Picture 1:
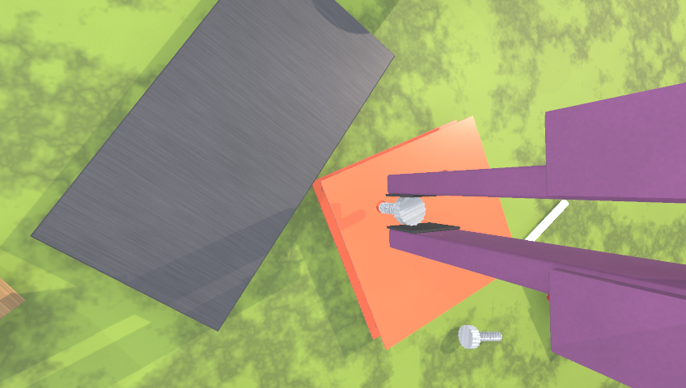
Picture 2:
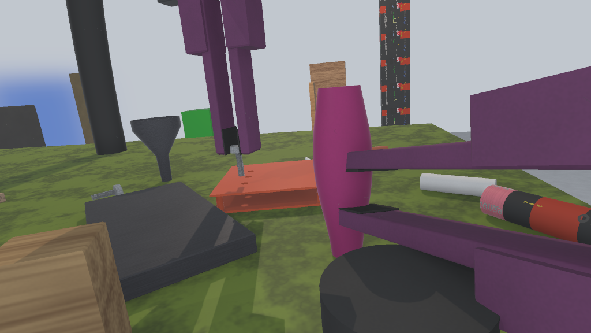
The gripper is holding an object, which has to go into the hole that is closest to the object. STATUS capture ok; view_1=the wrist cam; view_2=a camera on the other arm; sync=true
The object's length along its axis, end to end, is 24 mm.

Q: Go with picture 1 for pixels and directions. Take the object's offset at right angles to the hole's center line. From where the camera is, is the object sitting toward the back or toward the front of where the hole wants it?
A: front
